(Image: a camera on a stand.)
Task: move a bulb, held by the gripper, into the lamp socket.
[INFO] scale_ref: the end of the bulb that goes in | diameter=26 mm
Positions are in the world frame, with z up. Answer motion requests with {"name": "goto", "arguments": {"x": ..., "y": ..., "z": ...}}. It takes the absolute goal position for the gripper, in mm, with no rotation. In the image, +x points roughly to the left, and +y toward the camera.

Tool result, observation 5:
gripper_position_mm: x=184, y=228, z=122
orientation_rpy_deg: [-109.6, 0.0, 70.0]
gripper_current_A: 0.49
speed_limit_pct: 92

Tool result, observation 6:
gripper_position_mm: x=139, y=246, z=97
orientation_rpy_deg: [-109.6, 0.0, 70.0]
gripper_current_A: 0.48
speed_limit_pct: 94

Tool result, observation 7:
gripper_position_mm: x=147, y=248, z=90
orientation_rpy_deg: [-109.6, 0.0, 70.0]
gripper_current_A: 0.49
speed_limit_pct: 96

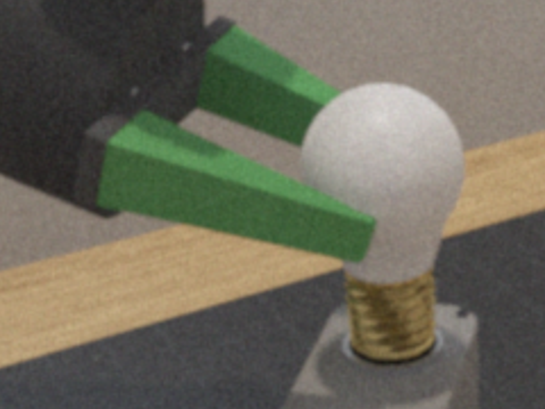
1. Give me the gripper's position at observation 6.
x=139, y=246, z=97
